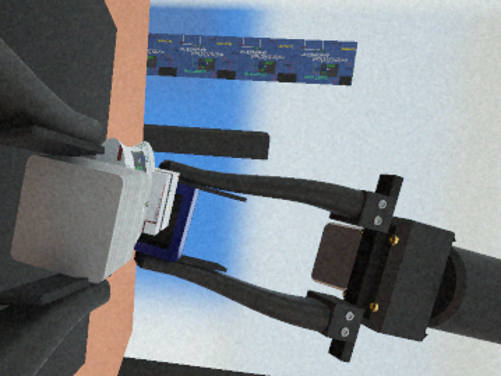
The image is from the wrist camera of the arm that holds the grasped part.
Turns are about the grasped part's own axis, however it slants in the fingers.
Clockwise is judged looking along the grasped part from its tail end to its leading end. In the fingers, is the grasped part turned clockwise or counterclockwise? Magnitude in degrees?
17 degrees clockwise
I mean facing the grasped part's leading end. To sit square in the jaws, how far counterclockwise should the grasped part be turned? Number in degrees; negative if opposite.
-17
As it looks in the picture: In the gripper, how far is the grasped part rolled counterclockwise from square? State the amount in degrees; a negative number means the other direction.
-17
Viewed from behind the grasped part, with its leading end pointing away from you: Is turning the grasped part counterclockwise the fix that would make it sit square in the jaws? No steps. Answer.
yes
